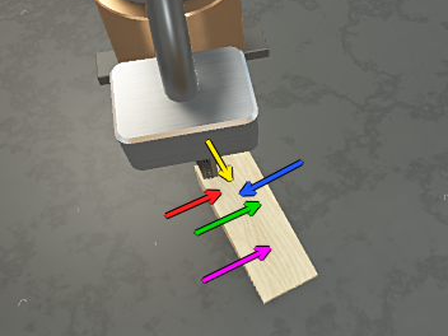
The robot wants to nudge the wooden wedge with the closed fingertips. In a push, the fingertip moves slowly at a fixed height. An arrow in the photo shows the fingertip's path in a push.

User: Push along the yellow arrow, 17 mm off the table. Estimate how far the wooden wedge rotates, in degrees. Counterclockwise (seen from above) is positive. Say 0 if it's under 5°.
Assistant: 0
